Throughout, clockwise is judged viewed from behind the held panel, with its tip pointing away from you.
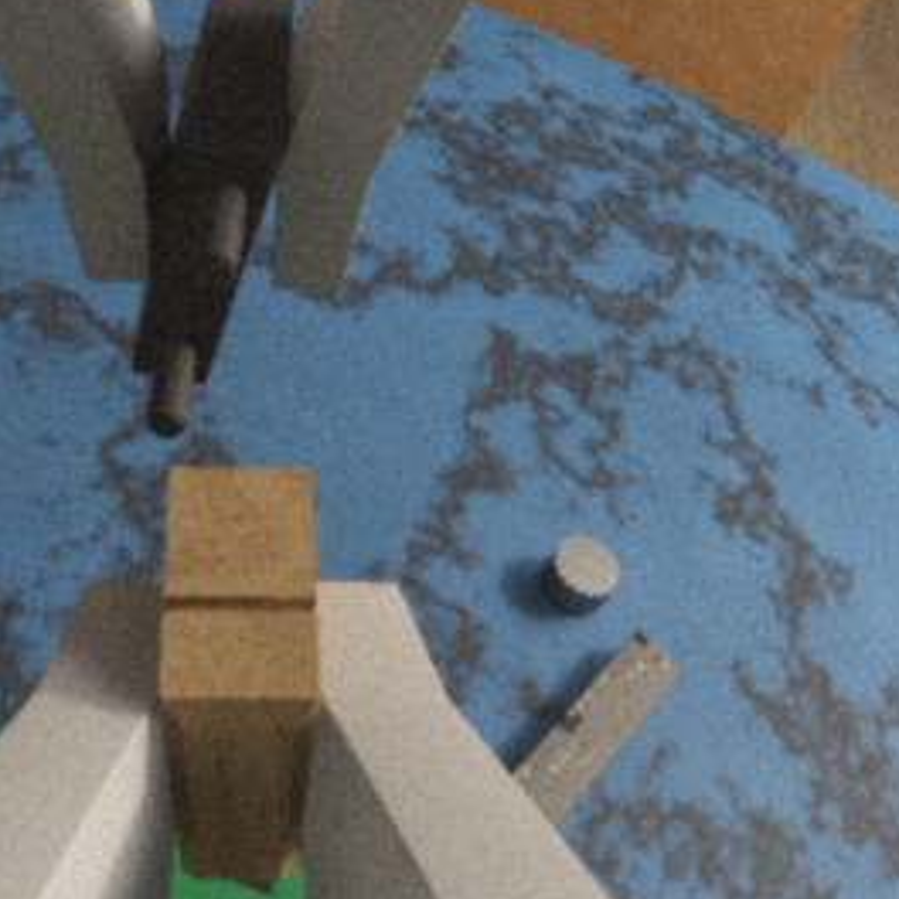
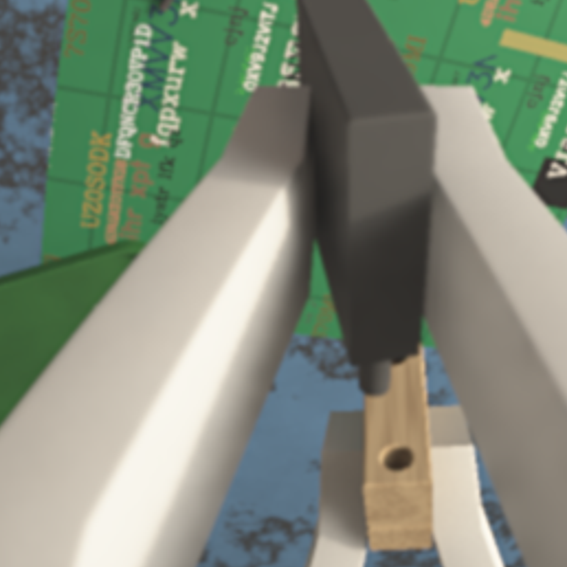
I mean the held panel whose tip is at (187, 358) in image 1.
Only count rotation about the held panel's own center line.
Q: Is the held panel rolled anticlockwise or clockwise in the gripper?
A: Anticlockwise

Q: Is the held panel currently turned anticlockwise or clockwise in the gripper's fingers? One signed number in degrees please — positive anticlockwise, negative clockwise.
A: 12.7
